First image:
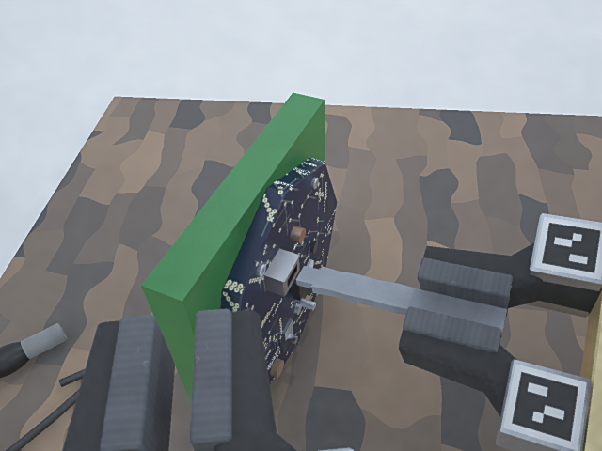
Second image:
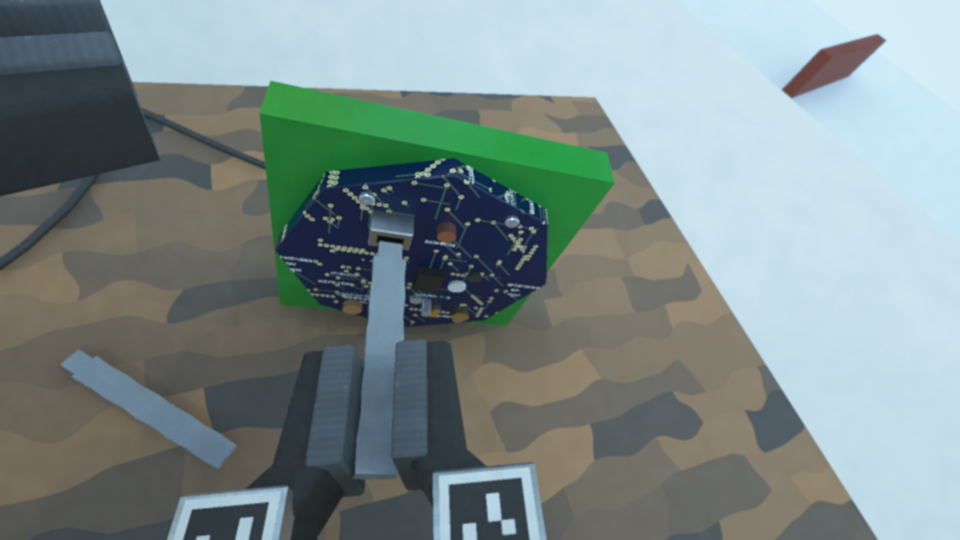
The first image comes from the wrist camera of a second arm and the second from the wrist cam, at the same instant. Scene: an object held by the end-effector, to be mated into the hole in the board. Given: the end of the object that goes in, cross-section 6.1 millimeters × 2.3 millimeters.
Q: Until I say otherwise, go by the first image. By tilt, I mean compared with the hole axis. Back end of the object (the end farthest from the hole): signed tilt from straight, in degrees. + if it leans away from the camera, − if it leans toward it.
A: -7°

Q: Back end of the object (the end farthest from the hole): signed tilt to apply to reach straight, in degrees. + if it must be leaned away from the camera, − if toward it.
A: 7°

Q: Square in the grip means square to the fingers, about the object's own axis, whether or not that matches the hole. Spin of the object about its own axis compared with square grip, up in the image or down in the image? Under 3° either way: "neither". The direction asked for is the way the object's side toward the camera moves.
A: up

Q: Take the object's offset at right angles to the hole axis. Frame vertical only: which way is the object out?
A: Toward the top

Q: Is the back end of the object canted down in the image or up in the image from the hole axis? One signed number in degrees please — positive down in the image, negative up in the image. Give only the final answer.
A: -5

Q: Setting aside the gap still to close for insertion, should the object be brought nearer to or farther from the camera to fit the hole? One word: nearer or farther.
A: farther

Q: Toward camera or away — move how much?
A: 1.3 mm away from the camera.
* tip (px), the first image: x=300, y=275
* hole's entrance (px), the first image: x=292, y=275
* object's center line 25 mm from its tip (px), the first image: x=377, y=293
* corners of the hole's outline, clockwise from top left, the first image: x=296, y=264, x=297, y=270, x=288, y=287, x=287, y=281
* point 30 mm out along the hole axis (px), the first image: x=383, y=306
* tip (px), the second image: x=390, y=245
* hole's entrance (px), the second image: x=390, y=240
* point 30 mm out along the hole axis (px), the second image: x=382, y=340
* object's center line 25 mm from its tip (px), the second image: x=385, y=321
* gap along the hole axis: 2.8 mm
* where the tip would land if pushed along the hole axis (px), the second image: x=391, y=237
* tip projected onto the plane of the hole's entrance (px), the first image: x=292, y=272
